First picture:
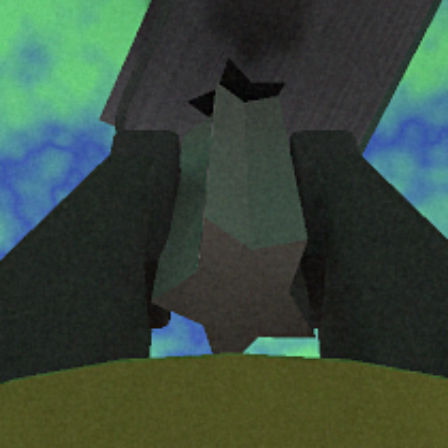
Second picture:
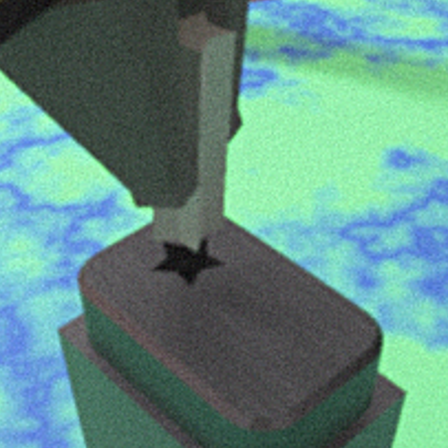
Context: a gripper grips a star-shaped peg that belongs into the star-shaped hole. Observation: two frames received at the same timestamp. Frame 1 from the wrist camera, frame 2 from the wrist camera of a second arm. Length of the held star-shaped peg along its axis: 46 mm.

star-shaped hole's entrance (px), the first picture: (239, 107)
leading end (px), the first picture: (237, 130)
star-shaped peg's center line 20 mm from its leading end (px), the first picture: (238, 181)
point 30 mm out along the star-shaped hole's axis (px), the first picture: (234, 194)
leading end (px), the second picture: (185, 225)
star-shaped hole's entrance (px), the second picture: (187, 259)
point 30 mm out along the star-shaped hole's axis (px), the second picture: (181, 144)
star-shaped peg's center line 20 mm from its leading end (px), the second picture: (186, 149)
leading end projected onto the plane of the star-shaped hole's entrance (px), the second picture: (187, 259)
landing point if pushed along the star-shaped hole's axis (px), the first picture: (239, 107)
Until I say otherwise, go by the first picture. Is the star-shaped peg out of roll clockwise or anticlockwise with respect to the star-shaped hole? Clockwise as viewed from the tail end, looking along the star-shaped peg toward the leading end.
anticlockwise
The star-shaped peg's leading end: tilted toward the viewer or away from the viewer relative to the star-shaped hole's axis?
away
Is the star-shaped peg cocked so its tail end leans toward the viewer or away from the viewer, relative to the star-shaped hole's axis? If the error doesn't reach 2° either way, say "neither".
toward
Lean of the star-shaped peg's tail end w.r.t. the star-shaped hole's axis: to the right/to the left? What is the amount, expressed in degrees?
right, 1°
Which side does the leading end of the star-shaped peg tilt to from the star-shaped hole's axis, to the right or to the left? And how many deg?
left, 1°
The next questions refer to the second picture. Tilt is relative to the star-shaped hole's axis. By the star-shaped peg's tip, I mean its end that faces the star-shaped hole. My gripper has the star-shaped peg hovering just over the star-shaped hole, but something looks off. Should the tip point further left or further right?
Further right.
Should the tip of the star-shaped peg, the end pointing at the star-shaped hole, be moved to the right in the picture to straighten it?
Yes
